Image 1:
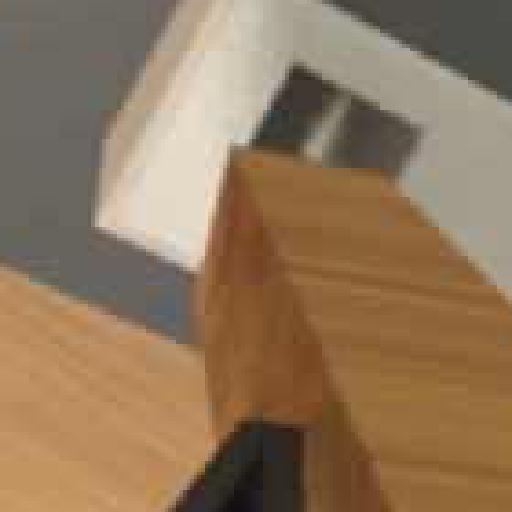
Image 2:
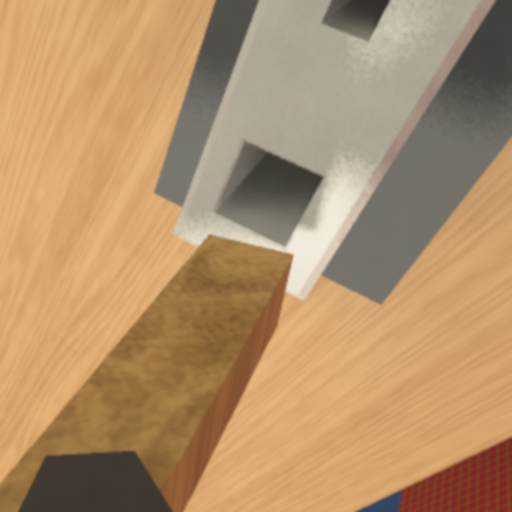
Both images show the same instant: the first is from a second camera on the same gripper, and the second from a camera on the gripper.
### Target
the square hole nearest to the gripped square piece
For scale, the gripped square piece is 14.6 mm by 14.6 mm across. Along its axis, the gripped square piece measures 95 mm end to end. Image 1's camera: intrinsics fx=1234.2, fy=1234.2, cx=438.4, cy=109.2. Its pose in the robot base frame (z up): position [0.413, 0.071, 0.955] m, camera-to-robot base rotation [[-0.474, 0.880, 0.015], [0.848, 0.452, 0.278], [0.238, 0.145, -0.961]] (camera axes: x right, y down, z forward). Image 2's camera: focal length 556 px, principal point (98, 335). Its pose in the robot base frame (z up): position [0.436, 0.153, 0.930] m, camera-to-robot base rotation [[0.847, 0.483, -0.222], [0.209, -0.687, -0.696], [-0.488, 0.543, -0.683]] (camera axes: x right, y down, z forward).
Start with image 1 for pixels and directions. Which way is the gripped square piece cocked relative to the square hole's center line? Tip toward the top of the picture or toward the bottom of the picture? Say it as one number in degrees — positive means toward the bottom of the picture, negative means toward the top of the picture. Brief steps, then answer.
Tip at (289, 234)
50 mm back along its center line: (403, 462)
If it were straight, that would be at (403, 462)
The difference has a component of 0.0 px toward the top of the picture
At about 17.8 px/mm, that's 0.0 / 17.8 = 0.0 mm
Its rear end leans asin(0.0 / 50) = 0° that way
Answer: 0
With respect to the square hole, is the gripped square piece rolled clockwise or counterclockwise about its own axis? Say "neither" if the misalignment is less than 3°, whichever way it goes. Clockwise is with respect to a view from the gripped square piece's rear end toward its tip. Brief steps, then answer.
Across its tip, its midline runs from (220, 221) to (356, 247)
Matched to the square hole, that would run from (227, 204) to (350, 263)
So it's rolled about 15° counterclockwise
Answer: counterclockwise
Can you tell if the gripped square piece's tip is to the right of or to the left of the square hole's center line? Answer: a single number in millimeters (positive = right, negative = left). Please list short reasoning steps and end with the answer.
Tip at (289, 234), square hole at (324, 163)
Gap along the axis ≈ 22.0 mm
Pushed straight in, it lands at (265, 185)
Its miss has a component of 59.6 px left
Scale that way ≈ 9.12 px/mm
Offset = 59.6 / 9.12 = 6.5 mm
Answer: -6.5
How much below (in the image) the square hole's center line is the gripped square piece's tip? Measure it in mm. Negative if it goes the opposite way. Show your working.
Tip at (289, 234), square hole at (324, 163)
Gap along the axis ≈ 22.0 mm
Pushed straight in, it lands at (265, 185)
Its miss has a component of 20.1 px toward the bottom of the picture
Scale that way ≈ 8.95 px/mm
Offset = 20.1 / 8.95 = 2.2 mm
Answer: 2.2
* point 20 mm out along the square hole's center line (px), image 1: (355, 202)
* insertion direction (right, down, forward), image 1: [-0.24, -0.14, 0.96]
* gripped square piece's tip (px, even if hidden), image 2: (245, 278)
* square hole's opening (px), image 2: (264, 197)
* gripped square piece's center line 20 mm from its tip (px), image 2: (205, 340)
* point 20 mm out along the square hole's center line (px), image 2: (232, 239)
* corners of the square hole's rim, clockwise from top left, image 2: (243, 142), (323, 178), (284, 248), (213, 213)
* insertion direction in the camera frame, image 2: [0.49, -0.54, 0.68]
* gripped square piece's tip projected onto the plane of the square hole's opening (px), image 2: (278, 227)
